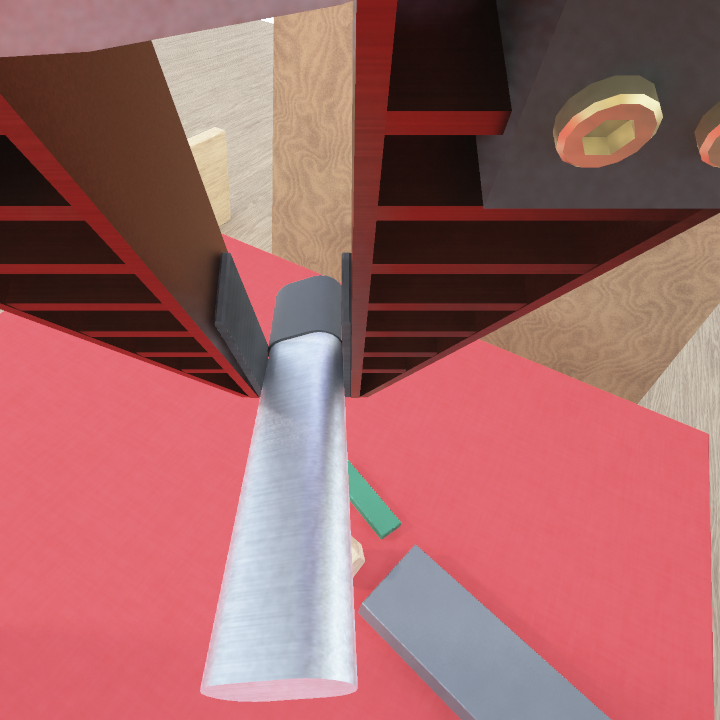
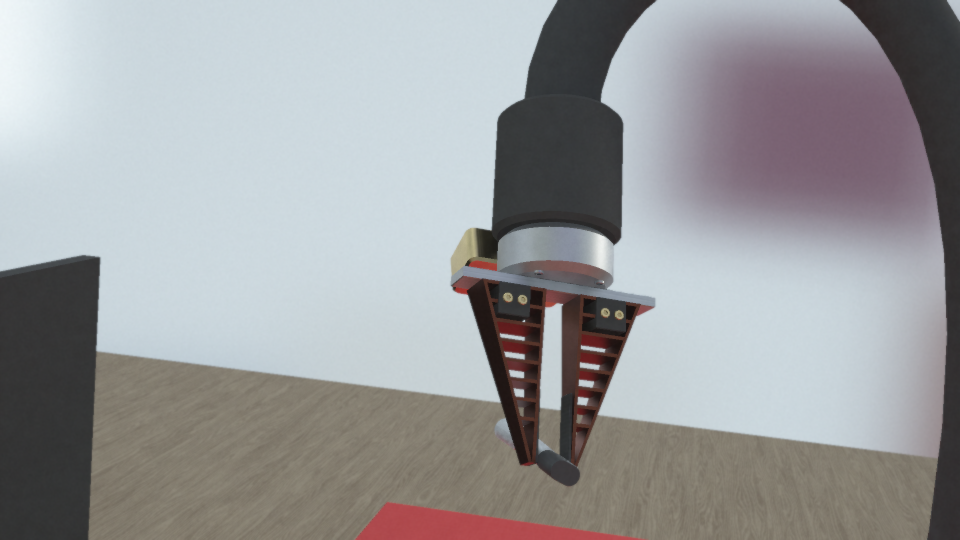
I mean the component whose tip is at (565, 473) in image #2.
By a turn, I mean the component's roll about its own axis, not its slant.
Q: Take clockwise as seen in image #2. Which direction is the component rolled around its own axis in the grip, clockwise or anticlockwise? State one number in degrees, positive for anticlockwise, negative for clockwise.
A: -20.3
